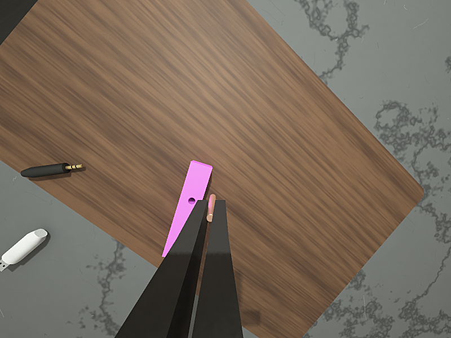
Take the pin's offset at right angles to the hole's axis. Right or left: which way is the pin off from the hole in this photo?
It's off to the right.

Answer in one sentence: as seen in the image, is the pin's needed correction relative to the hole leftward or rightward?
Its needed correction is leftward.

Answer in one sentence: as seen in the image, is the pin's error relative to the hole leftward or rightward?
Its error is rightward.

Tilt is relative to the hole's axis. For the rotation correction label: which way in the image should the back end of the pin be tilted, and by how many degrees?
Right, 3°

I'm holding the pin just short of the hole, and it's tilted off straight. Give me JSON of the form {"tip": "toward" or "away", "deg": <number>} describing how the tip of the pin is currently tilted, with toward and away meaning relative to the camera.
{"tip": "toward", "deg": 5}

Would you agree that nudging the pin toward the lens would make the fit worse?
Yes
